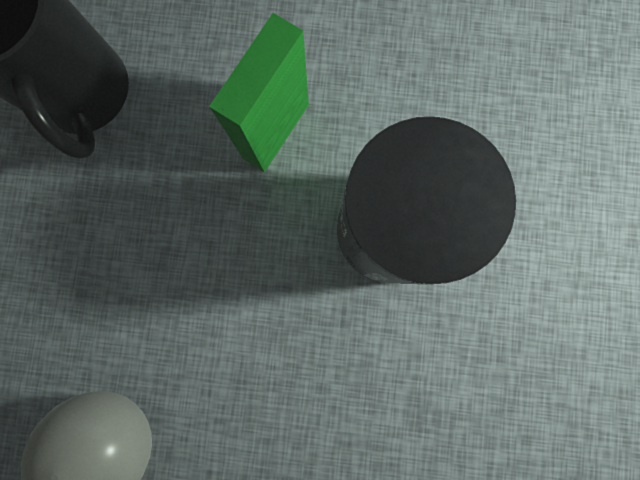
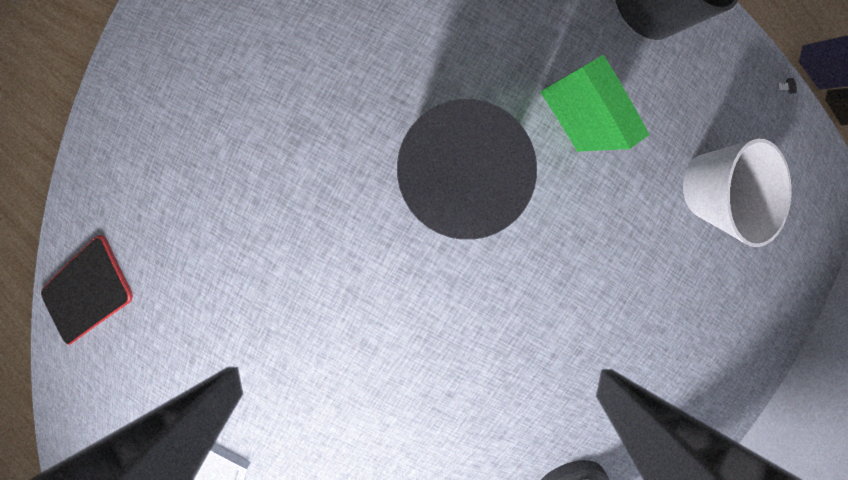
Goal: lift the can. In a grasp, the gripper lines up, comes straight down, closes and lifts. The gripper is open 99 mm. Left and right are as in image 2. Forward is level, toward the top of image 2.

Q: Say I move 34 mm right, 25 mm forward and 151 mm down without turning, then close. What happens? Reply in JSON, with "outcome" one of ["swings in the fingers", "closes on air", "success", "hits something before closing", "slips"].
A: {"outcome": "slips"}

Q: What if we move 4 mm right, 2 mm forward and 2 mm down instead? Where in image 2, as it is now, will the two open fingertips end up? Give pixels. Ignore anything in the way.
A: (256, 374) and (611, 373)

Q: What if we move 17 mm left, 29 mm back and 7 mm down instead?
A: (221, 438) and (524, 452)

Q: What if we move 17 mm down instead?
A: (262, 353) and (577, 355)

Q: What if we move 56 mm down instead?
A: (297, 311) and (543, 313)

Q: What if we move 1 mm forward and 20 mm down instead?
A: (264, 347) and (575, 349)

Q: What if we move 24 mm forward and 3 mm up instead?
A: (221, 301) and (616, 304)

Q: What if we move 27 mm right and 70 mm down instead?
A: (366, 300) and (589, 299)
